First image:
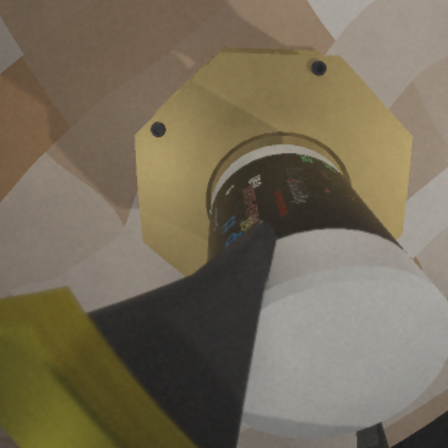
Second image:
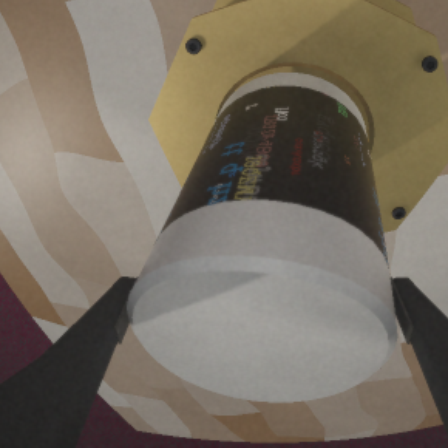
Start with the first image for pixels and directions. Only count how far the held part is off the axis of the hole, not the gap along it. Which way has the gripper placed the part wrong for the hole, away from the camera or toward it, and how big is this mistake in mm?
Away from the camera, 1 mm.

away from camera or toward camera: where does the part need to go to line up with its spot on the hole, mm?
toward camera, 1 mm
